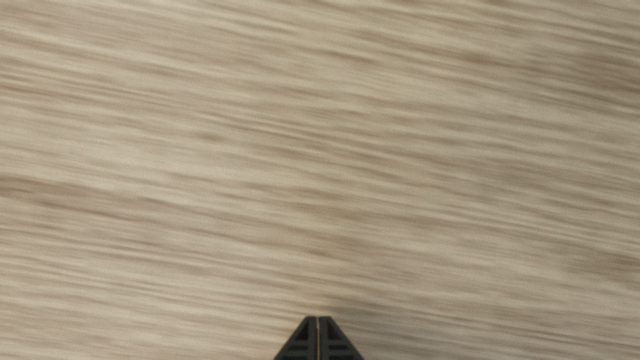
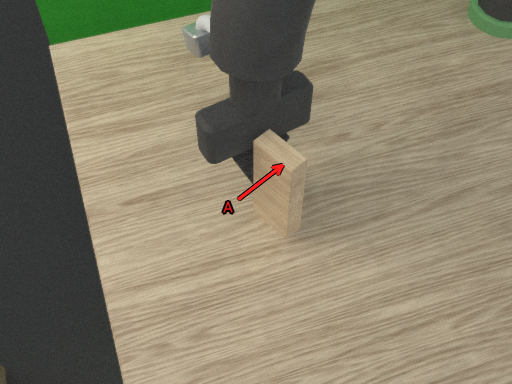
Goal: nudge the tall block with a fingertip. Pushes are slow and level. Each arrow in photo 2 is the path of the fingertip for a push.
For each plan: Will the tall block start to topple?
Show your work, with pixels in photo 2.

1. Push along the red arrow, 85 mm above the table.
Center of mass: (278, 187)
Path: (239, 198) to (281, 165)
The push is 85 mm up, and the edge of the base is 10 mm past the center of mass.
Tipping takes table friction over about 0.1, and most tables have more.
Answer: Yes.
